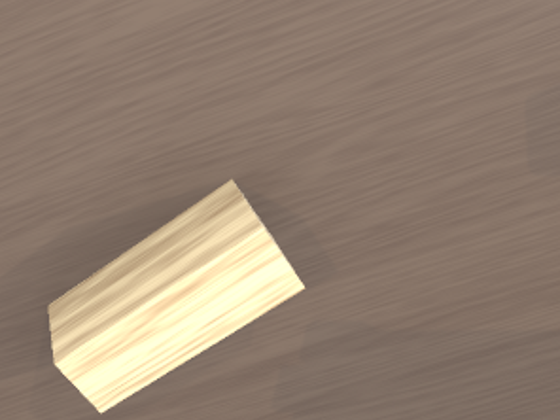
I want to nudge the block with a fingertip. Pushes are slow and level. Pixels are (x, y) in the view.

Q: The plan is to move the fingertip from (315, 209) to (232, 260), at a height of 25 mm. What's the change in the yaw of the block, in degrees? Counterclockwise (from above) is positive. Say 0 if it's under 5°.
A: 0
